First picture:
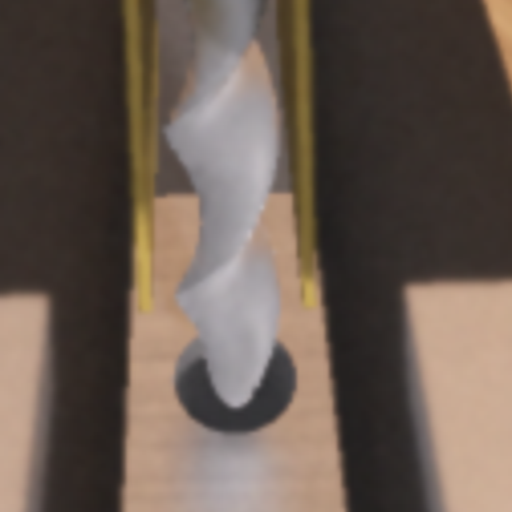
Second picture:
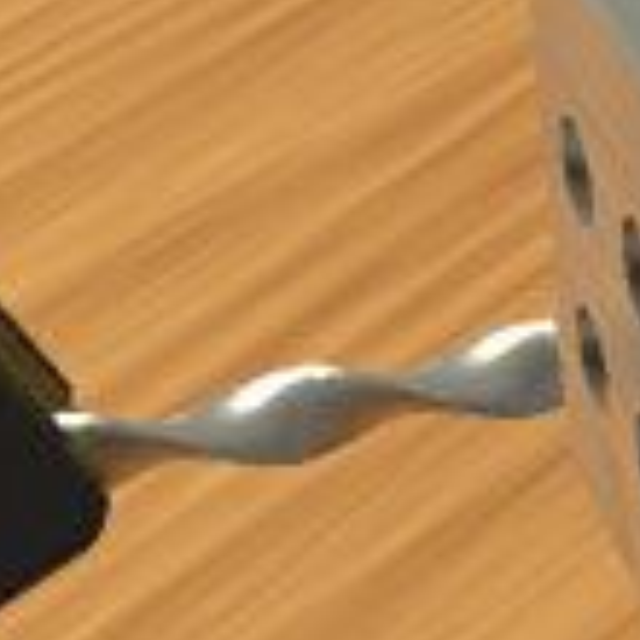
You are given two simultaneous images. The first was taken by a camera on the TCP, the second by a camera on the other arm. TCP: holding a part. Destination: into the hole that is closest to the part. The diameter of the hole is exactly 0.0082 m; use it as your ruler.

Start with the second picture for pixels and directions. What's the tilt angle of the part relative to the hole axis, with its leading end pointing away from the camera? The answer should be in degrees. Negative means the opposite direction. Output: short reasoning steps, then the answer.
If it were straight, the part would be seen about 79° from end-on
It's seen about 79° from end-on
Its rear end leans 79 - 79 = 0°
Answer: 0
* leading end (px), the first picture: [229, 362]
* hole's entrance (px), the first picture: [235, 378]
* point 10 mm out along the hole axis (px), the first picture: [232, 290]
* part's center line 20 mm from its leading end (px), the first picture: [223, 175]
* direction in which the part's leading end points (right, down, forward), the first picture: [0.04, 0.76, 0.65]
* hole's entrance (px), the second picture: [592, 361]
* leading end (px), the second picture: [556, 364]
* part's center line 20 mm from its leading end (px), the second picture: [276, 420]
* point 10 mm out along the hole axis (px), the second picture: [456, 389]
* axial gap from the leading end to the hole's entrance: 2.7 mm
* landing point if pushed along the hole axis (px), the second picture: [593, 357]
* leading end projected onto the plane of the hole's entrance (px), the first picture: [230, 385]
